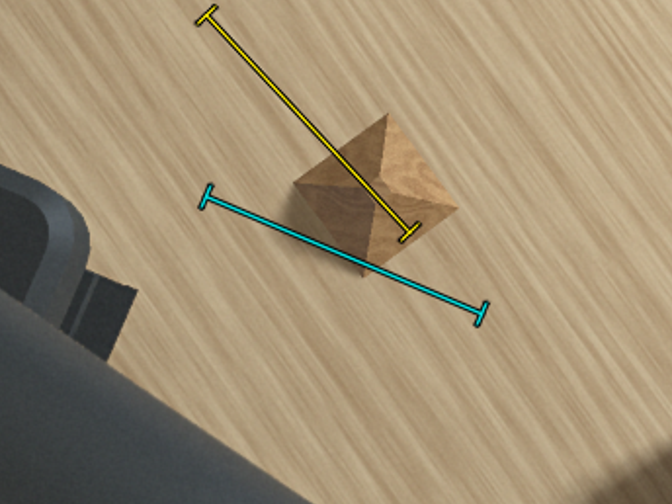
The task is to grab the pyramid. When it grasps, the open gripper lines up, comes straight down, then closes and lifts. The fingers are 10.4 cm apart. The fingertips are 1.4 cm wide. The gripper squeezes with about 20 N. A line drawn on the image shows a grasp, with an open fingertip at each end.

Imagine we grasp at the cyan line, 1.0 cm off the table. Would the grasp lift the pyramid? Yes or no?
No
